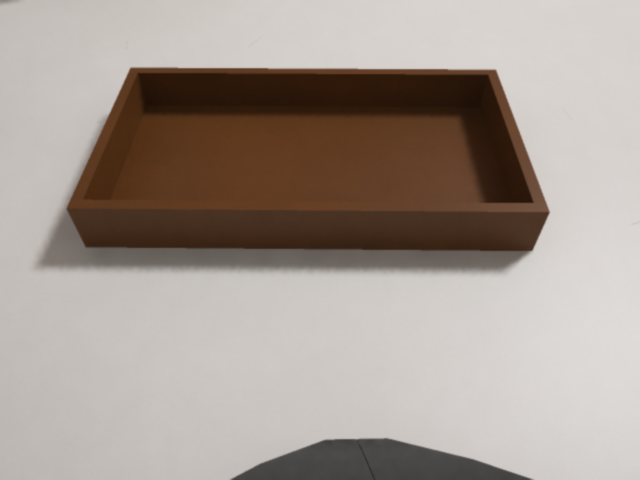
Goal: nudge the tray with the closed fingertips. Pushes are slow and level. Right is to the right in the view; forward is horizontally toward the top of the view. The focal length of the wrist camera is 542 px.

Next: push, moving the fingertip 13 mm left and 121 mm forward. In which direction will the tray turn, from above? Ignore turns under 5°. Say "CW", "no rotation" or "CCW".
no rotation

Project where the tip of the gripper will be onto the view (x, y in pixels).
[309, 143]

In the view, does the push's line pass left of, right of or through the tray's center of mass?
Through it
